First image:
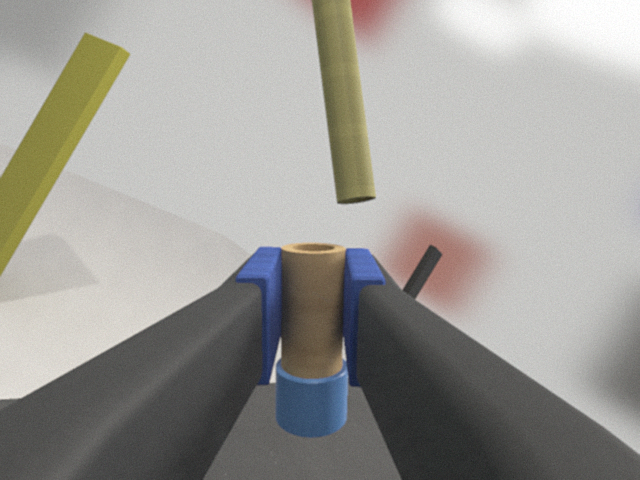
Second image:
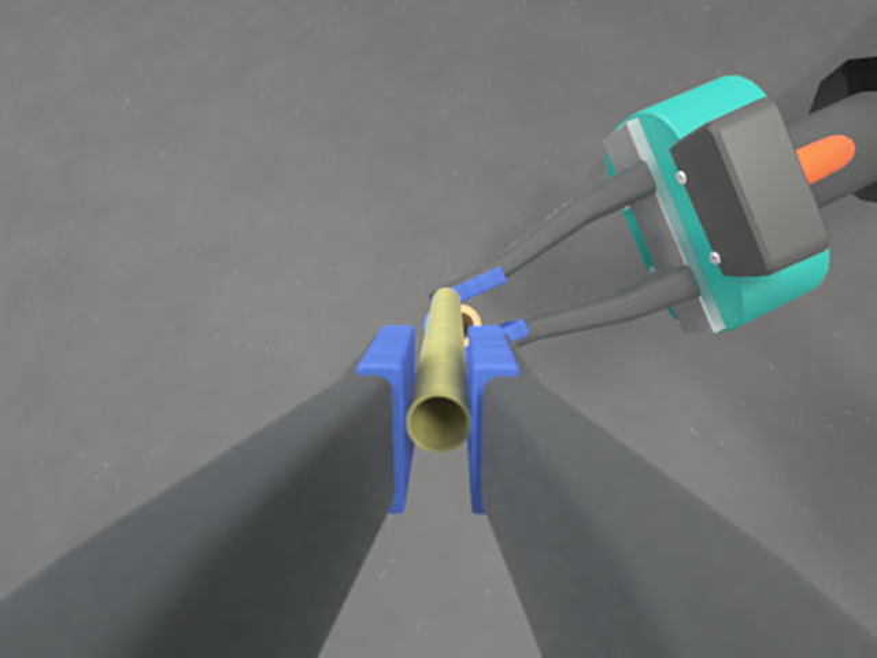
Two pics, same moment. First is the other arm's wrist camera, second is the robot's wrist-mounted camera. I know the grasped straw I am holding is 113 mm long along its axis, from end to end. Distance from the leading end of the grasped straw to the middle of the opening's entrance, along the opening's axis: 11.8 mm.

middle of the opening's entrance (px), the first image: [313, 247]
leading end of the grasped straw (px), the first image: [356, 200]
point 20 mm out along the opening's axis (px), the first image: [314, 166]
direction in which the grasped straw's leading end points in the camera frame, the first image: [0.12, 0.99, -0.07]
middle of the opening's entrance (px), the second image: [460, 325]
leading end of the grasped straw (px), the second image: [446, 301]
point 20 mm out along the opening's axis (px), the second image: [469, 325]
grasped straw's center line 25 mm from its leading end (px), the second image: [445, 314]
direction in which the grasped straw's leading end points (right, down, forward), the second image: [0.02, -0.21, 0.98]
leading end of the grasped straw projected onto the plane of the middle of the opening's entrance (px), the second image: [442, 303]
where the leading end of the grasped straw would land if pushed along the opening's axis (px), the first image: [355, 246]

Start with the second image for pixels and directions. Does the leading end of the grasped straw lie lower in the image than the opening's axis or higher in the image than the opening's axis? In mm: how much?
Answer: 8.6 mm higher

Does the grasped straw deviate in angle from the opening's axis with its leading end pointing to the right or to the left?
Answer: right

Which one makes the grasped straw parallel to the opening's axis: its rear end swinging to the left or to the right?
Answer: right

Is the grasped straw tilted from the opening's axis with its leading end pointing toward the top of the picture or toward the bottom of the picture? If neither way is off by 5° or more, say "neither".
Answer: up

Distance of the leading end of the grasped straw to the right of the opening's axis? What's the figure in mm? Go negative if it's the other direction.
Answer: -6.9
